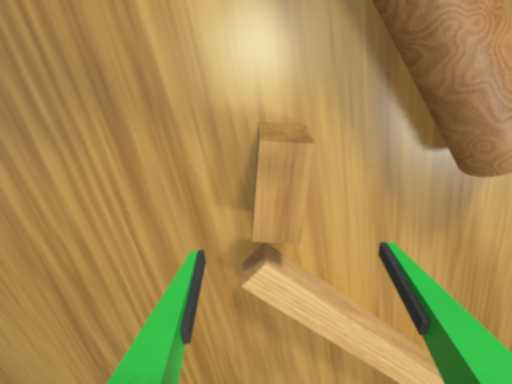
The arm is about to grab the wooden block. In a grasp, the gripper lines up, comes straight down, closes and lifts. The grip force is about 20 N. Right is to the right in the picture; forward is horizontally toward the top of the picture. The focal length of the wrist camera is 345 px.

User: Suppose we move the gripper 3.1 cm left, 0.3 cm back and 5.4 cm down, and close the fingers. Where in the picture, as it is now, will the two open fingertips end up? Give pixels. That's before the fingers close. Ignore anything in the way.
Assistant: [157, 195] and [283, 189]

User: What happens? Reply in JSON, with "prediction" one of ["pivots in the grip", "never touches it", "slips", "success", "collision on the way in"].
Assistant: {"prediction": "collision on the way in"}

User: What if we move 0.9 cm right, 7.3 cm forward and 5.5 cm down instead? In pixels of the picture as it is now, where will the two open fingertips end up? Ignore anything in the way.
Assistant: [231, 33] and [387, 25]

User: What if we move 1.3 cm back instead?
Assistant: [207, 281] and [373, 275]
